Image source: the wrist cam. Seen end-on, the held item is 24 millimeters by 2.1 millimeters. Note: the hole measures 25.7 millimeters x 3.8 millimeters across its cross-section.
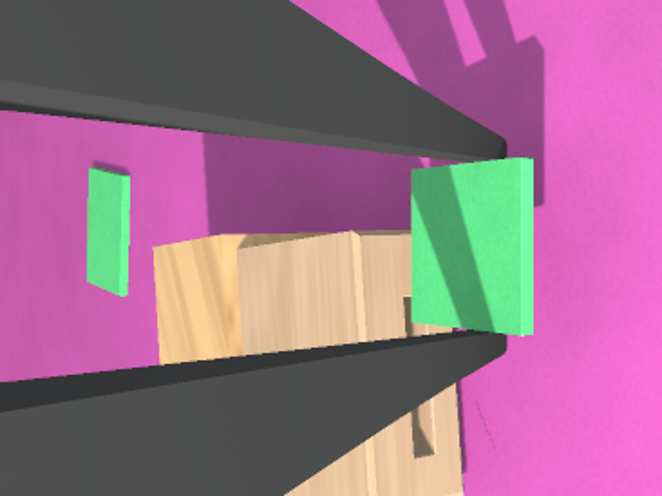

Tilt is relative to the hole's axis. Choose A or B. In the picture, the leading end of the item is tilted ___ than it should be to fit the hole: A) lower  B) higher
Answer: B
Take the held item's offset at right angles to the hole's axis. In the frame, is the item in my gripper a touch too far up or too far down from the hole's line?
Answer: up
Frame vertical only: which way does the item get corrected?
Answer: Toward the bottom
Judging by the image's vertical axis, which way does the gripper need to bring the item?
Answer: Down
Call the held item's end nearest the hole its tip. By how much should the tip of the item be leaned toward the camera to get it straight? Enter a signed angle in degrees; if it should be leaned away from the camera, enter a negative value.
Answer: 6.9°
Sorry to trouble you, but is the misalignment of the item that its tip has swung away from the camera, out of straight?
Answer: Yes
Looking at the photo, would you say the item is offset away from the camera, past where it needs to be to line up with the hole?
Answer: No
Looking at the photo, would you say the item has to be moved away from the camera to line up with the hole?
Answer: Yes
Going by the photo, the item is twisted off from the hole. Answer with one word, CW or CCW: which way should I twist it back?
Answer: CCW
